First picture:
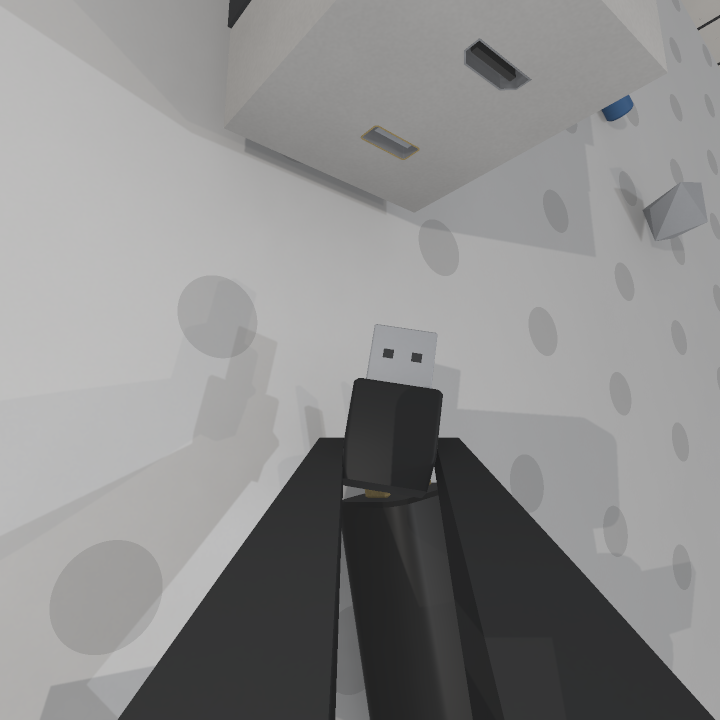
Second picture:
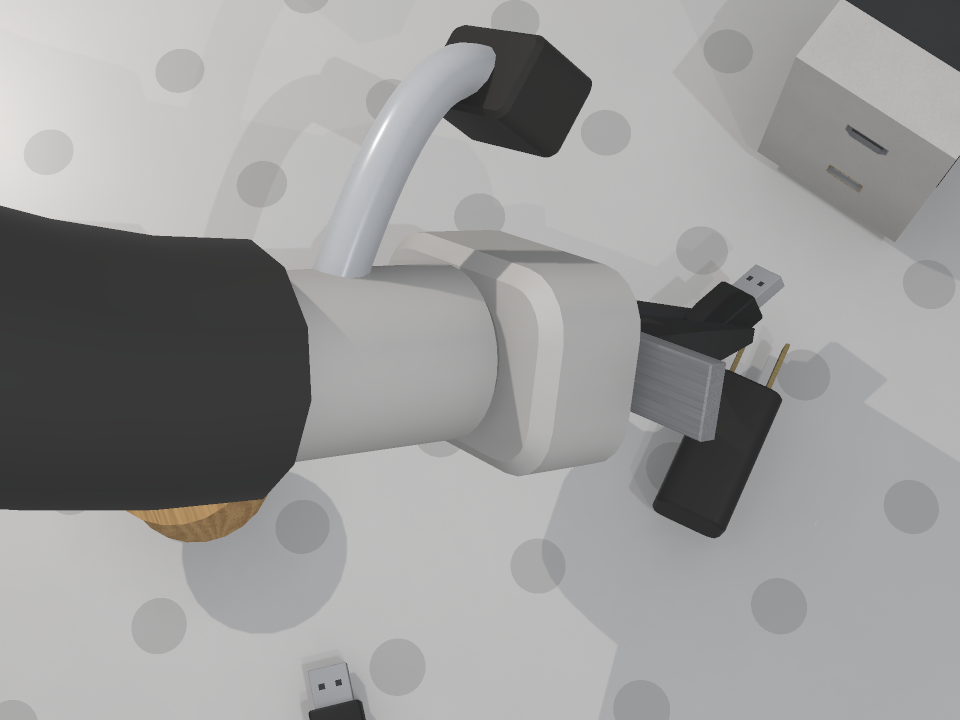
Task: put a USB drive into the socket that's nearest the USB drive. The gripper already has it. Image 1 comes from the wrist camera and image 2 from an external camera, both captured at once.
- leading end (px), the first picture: (405, 332)
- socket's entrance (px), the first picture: (390, 143)
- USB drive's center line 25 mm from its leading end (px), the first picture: (387, 460)
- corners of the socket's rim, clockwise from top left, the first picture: (361, 137), (376, 125), (418, 149), (403, 159)
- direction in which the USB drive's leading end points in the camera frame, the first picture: [0.16, -0.92, 0.36]
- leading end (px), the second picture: (770, 274)
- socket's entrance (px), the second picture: (844, 178)
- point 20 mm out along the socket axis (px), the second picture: (810, 224)
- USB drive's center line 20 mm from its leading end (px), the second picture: (724, 314)
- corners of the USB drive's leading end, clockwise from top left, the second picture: (755, 263), (781, 276), (785, 286), (760, 273)
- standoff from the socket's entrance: 44 mm
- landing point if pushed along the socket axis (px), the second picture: (846, 173)
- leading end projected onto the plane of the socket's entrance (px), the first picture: (401, 134)
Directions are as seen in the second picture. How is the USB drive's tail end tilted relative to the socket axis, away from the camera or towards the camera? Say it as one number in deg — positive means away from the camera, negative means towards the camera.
1
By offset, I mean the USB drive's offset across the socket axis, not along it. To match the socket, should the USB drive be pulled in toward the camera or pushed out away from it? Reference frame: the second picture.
Pushed out
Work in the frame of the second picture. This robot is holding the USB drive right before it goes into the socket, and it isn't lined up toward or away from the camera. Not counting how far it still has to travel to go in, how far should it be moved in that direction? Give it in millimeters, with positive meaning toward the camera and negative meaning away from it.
-4 mm
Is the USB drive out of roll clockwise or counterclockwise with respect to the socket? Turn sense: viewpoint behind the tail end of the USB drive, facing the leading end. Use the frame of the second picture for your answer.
counterclockwise
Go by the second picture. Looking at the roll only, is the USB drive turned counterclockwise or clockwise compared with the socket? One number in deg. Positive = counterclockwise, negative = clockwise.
39
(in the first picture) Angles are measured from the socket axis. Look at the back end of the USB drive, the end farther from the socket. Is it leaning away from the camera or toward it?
Toward it
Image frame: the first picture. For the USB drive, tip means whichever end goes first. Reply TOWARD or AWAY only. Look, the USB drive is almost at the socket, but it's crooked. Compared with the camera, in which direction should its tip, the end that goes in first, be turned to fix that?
TOWARD
